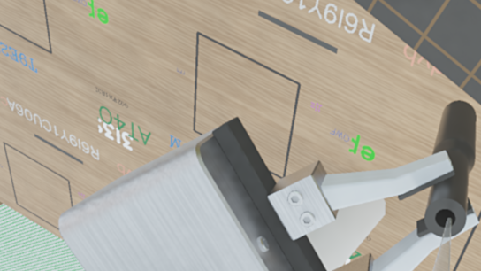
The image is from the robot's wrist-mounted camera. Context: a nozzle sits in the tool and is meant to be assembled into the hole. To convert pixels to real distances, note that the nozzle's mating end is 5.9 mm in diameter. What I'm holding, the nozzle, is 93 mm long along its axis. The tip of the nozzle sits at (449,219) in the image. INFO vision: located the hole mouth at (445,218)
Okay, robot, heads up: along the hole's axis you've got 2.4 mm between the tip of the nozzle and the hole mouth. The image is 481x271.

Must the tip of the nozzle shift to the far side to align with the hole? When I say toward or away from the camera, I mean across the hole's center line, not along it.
yes
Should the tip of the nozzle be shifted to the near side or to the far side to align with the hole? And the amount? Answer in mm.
far side, 0.8 mm
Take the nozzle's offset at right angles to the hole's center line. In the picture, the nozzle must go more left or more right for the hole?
More left
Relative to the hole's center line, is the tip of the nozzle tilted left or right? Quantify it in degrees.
right, 1 degree
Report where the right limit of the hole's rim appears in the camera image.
(455,219)
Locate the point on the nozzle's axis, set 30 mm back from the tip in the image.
(442,264)
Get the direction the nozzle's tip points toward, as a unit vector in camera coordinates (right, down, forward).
[0.14, -0.35, 0.93]
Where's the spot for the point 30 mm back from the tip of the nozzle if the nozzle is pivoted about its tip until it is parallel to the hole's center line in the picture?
(444,264)
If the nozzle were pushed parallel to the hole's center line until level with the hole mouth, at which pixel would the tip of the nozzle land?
(449,216)
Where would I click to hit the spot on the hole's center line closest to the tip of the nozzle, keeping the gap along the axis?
(444,221)
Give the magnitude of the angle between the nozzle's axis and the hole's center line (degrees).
1 degree
